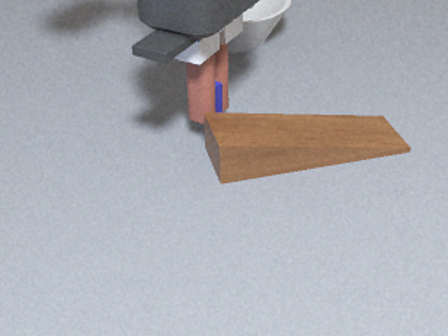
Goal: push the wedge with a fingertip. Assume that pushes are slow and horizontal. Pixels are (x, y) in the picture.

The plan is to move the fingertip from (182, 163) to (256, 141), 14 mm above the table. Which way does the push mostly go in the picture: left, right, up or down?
right

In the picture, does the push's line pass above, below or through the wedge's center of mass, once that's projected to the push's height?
Through it

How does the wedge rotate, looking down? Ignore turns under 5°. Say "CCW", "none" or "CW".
none
